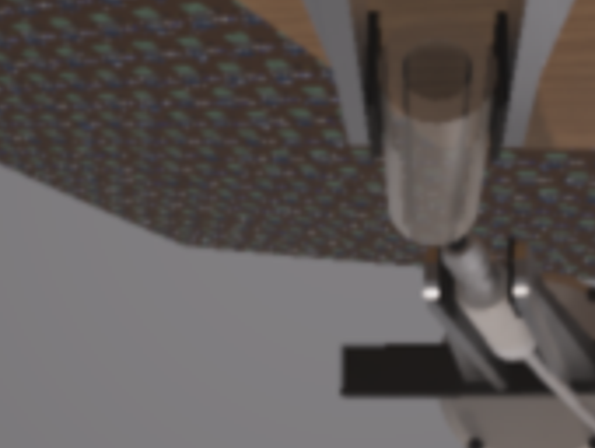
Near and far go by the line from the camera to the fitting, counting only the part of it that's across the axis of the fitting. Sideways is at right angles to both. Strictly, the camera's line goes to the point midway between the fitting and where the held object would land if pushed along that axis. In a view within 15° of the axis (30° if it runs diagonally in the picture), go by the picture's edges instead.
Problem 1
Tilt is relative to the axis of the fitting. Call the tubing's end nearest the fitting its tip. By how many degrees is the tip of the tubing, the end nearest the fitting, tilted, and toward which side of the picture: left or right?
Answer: 10.8° to the left
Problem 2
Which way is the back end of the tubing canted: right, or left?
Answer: It's canted right.
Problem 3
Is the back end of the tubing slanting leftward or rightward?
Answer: It slants rightward.
